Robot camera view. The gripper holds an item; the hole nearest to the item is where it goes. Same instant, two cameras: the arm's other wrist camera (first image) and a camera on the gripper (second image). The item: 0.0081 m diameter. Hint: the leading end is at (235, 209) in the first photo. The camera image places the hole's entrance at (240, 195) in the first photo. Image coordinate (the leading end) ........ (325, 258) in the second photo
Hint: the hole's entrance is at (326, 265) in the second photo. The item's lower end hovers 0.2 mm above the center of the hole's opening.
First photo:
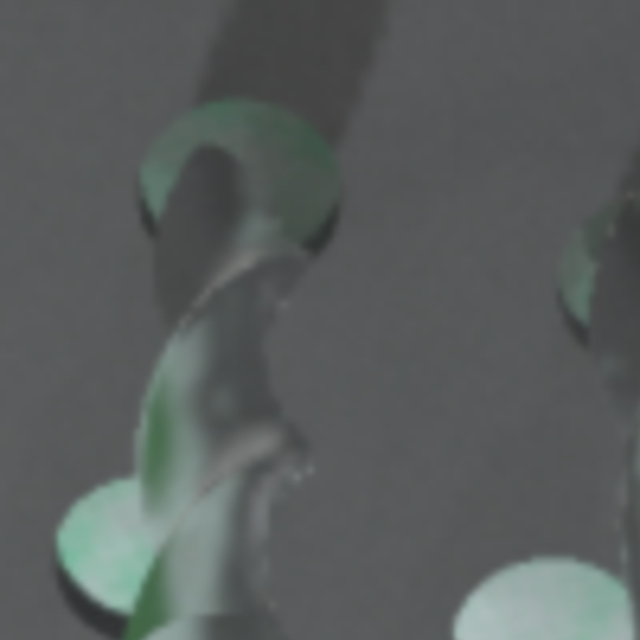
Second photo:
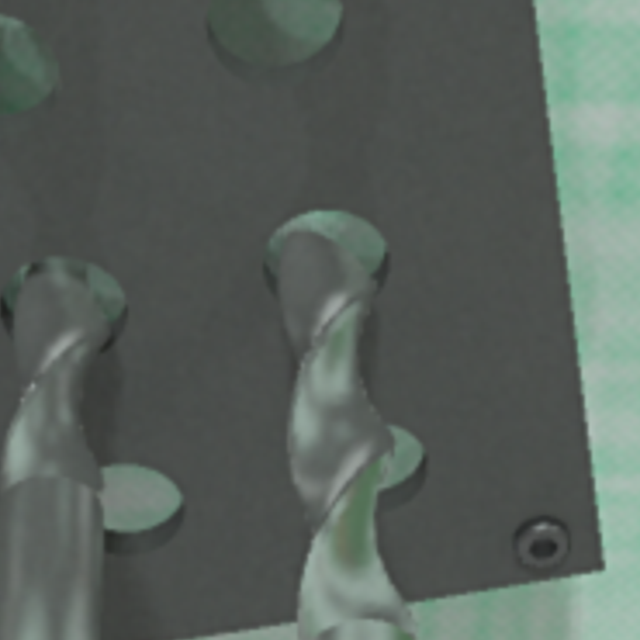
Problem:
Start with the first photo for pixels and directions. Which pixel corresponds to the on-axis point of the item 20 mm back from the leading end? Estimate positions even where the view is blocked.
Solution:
(229, 383)
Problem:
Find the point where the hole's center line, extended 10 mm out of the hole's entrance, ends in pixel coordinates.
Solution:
(237, 277)
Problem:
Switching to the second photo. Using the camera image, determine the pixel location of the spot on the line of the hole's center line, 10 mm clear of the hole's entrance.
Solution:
(332, 335)
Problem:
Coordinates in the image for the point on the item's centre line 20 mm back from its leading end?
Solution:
(338, 405)
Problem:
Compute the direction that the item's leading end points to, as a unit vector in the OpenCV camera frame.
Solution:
[-0.07, -0.65, 0.76]
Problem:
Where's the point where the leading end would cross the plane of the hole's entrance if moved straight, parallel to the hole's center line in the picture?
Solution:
(325, 257)
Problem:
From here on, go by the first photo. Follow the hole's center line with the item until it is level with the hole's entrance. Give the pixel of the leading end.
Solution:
(235, 207)
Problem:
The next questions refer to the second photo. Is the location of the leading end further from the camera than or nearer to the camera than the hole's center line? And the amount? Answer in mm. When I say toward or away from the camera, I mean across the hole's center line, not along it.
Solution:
0.8 mm nearer
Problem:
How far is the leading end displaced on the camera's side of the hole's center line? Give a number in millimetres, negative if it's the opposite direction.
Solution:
0.8
